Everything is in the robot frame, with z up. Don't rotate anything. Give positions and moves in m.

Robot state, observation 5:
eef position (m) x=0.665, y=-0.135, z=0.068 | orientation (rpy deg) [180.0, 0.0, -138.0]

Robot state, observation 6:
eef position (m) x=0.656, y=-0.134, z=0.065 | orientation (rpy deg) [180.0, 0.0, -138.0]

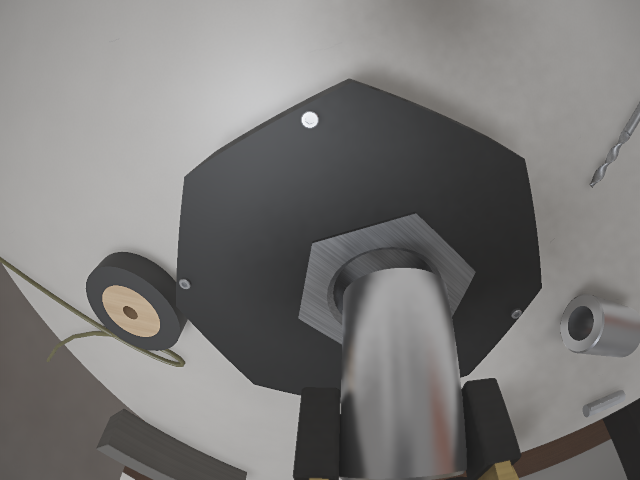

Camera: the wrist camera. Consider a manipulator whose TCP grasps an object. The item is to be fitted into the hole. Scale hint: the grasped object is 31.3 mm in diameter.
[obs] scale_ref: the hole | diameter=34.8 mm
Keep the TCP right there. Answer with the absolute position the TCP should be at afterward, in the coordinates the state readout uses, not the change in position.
x=0.656, y=-0.134, z=0.065
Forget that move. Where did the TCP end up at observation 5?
x=0.665, y=-0.135, z=0.068
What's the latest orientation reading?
[180.0, 0.0, -138.0]
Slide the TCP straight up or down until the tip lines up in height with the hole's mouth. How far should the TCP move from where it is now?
x=0.000, y=0.000, z=-0.008
